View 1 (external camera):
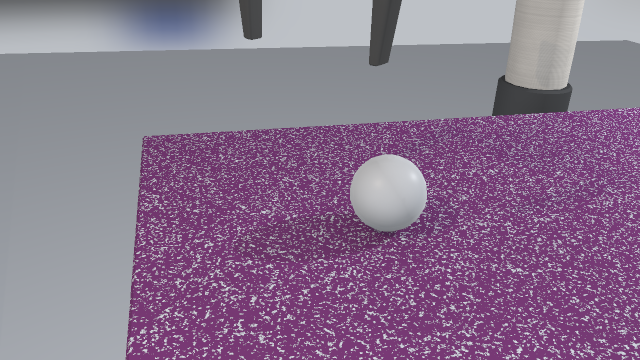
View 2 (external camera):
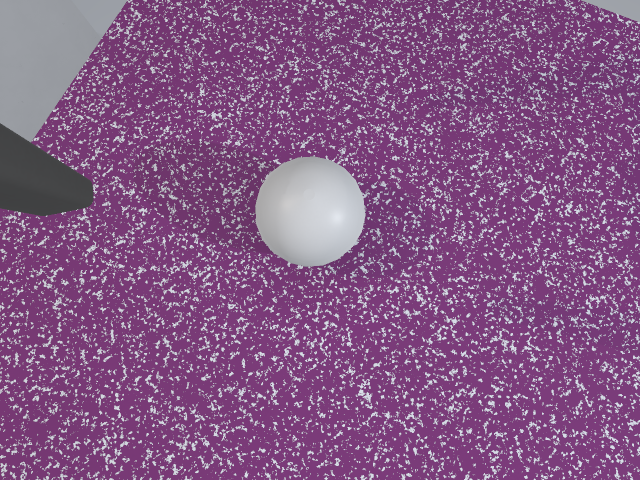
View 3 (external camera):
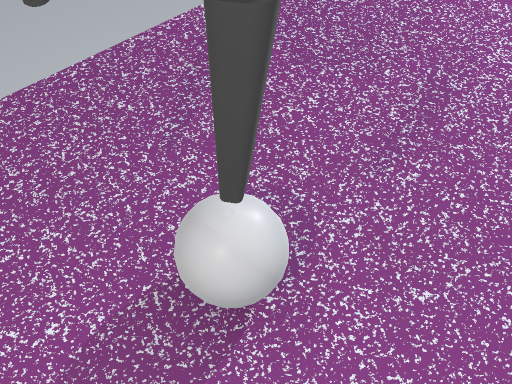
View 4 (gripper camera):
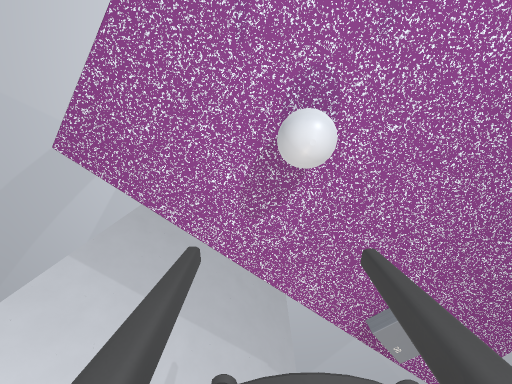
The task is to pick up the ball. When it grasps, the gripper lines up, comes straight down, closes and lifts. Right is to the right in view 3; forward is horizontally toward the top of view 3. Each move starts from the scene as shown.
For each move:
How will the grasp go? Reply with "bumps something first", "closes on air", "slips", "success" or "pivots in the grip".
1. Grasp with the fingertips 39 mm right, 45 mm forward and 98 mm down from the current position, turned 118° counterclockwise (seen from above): success
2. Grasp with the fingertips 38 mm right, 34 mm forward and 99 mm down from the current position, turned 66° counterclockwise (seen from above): success
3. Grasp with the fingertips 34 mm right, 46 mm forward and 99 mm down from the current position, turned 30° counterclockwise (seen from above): success
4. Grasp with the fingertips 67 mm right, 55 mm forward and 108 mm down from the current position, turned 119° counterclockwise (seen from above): slips
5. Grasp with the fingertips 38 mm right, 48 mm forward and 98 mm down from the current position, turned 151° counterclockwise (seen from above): success
